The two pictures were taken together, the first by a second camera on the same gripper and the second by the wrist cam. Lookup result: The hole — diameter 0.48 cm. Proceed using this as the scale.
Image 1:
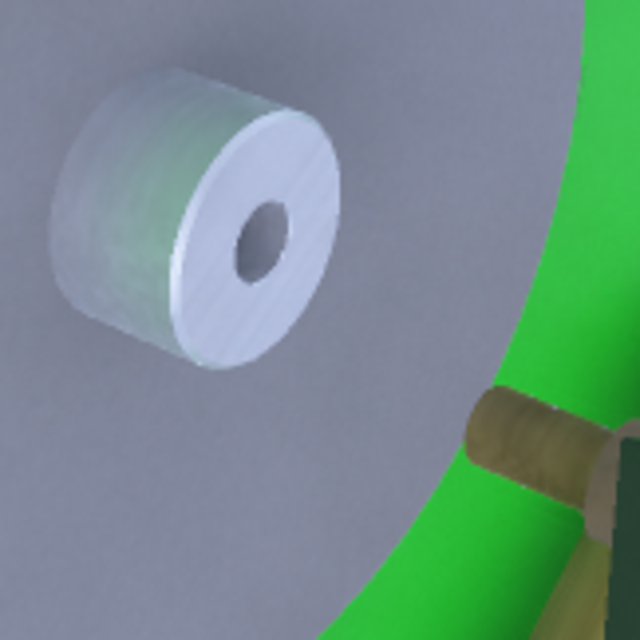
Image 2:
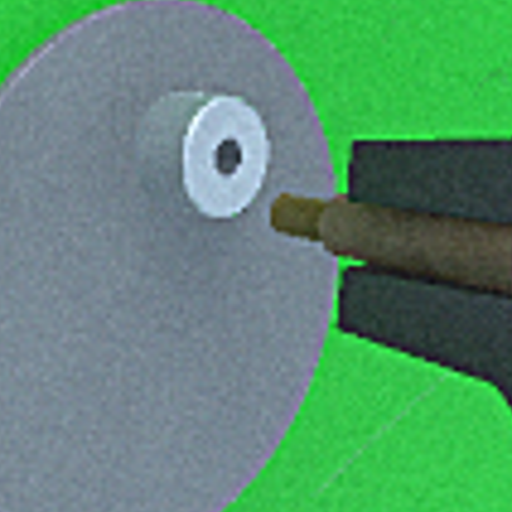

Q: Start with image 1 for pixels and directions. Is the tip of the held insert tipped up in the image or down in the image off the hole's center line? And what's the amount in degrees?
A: 0°

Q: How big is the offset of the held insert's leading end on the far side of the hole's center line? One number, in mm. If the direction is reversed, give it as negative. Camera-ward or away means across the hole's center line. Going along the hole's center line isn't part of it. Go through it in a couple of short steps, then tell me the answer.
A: Image 1: tip at [486, 423], hole at [262, 242]
Image 2: tip at [282, 213], hole at [228, 157]
Let g be the gap along the axis, d the offset away from image 1's camera, and s the offset downward in image 1
s ≈ 4.4 mm
In image 1 it looks 14.7 mm out along the axis: 0.84 g + 0.54 d - 0.01 s = 14.7
In image 2 it looks 5.2 mm across the axis (down is positive): 1.0 d - 0.08 s = 5.2
Solving: g = 14.0 mm, d = 5.6 mm
So: 5.6

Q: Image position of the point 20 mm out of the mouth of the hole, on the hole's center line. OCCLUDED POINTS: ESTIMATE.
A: [570, 366]

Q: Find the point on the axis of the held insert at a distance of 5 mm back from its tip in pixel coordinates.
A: [565, 457]

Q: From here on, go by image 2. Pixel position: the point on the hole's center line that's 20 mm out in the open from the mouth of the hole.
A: [357, 177]

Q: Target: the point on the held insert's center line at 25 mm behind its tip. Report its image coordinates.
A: [475, 250]

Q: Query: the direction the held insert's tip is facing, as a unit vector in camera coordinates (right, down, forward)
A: [-0.67, 0.01, 0.74]

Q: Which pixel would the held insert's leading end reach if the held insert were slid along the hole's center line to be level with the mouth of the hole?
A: [195, 196]

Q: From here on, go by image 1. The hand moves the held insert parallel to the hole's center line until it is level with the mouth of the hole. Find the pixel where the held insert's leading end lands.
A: [282, 336]
